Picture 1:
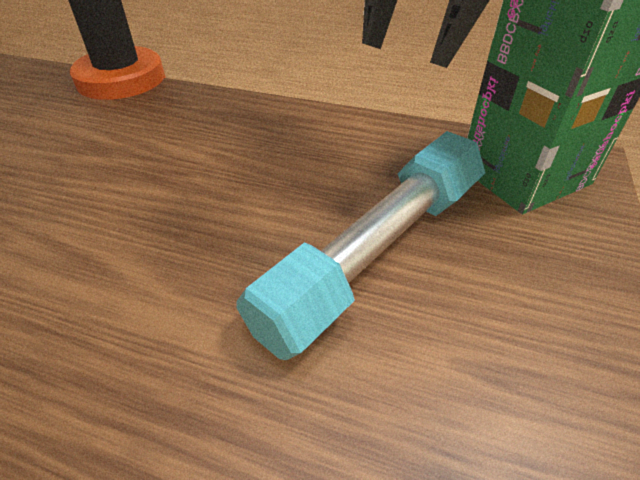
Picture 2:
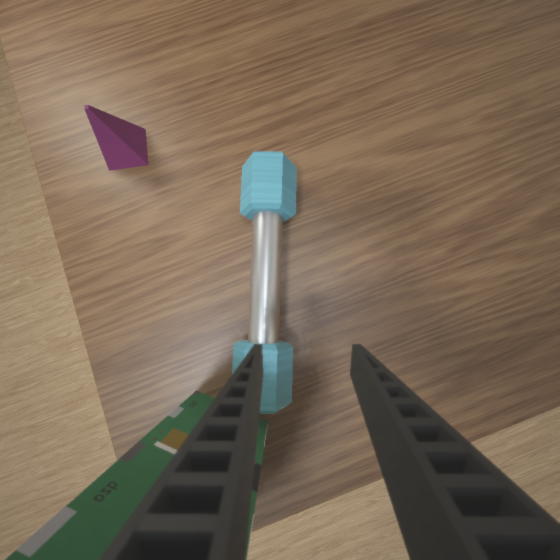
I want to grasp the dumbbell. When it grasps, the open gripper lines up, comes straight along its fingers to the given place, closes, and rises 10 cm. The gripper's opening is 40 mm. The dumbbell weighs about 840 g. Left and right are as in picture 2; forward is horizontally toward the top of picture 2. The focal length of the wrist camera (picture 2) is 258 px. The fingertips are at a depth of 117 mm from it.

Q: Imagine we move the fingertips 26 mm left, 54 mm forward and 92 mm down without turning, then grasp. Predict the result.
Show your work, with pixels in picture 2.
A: Open fingertips: (241, 272) and (289, 272)
Their height above the table: 10 mm
Way in: clear.
The fingers overlap it by 28 mm from their tips.
Width at the pads: 24 mm
Once gripped, the pads press on it head-on.
Weight: about 840 g
Center of mass: (265, 277)
The pads can hold that.
Answer: It's held firmly, and lifts cleanly.
